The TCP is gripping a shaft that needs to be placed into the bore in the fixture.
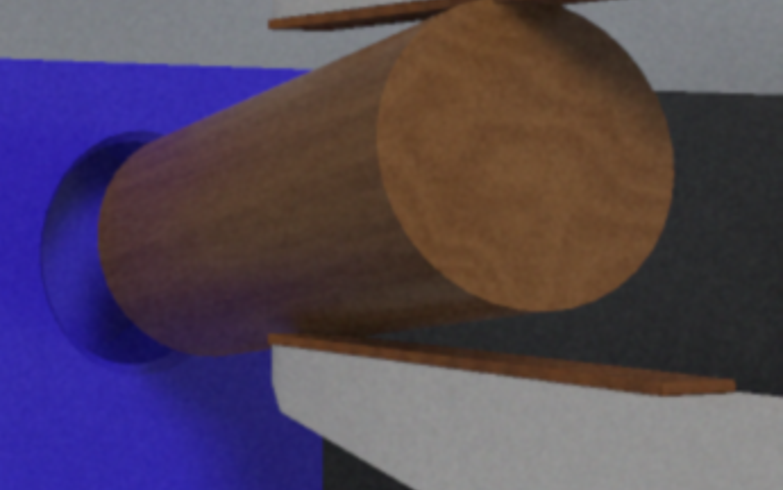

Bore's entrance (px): (141, 253)
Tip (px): (206, 242)
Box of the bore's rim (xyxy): [49, 141, 228, 364]
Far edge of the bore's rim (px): (229, 257)
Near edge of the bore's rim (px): (48, 248)
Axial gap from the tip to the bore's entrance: 6.9 mm
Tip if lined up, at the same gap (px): (200, 256)
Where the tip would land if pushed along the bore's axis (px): (146, 239)
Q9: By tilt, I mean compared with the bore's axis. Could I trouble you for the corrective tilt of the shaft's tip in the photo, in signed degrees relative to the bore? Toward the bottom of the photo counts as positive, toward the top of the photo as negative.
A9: -8°
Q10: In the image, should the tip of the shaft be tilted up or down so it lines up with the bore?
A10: up
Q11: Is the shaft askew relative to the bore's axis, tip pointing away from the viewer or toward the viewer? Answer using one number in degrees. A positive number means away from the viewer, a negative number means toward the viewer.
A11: +16
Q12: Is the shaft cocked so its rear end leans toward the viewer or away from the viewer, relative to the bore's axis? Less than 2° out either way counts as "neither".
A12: Toward
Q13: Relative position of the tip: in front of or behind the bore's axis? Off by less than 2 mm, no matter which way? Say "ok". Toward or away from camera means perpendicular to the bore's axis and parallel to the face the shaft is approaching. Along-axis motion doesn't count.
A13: ok
